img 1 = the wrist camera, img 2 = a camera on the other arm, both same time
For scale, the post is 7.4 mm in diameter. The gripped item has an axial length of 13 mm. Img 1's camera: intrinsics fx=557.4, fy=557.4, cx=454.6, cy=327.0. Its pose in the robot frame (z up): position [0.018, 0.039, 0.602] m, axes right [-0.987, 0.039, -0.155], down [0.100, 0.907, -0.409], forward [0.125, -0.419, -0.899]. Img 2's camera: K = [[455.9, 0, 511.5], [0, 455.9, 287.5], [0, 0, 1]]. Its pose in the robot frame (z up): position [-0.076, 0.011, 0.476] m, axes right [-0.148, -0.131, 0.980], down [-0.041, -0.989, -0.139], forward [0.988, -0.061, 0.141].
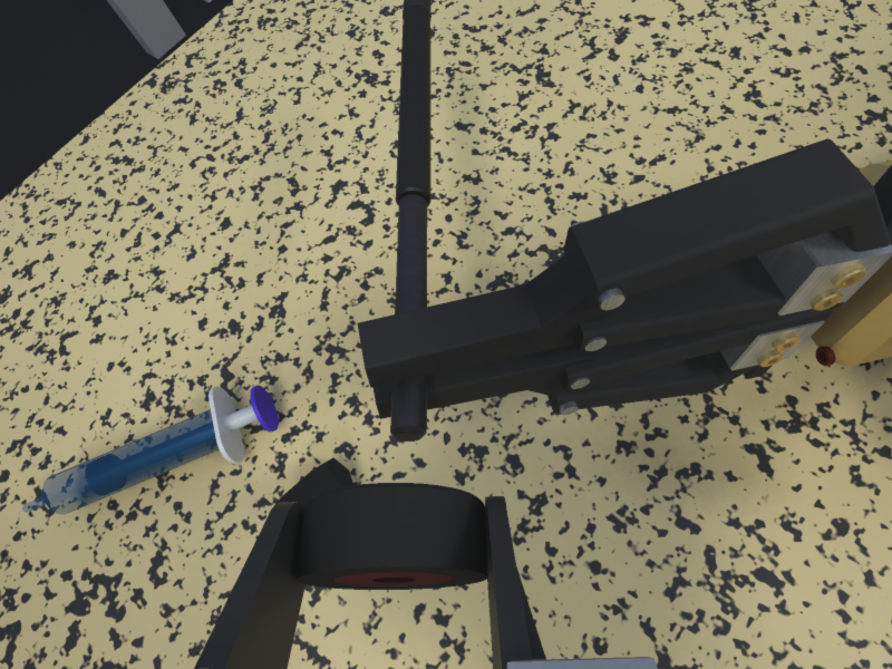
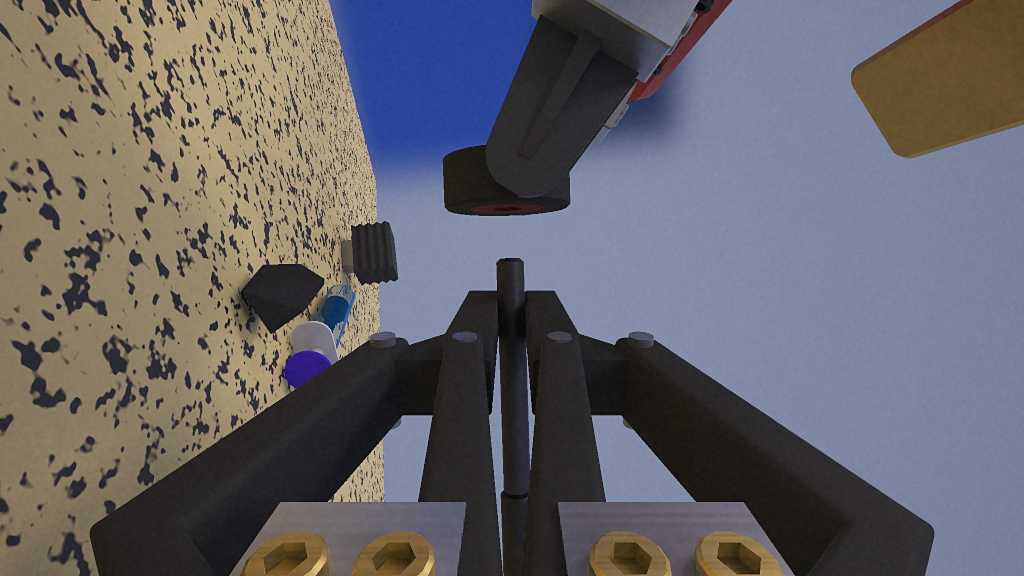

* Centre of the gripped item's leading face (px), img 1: x=396, y=505
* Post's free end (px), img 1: x=408, y=437
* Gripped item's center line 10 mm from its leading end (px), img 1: x=394, y=562
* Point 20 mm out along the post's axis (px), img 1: x=406, y=542
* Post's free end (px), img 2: x=509, y=258
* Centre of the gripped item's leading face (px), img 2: x=507, y=209
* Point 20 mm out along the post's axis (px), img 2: x=507, y=182
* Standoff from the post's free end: 13.2 mm
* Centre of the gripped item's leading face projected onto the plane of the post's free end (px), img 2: x=509, y=258
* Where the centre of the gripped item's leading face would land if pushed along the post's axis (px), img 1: x=398, y=438

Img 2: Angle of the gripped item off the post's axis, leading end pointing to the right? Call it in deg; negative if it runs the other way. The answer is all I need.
0

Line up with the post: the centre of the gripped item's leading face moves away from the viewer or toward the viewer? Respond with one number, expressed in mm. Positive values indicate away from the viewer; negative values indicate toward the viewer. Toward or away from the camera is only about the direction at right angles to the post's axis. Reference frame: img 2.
-2.1

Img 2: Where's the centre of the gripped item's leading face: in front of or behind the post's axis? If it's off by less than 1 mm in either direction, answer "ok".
Behind

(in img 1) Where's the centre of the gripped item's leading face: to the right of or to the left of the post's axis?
Left

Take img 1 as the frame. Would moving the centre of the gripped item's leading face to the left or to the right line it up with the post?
Right
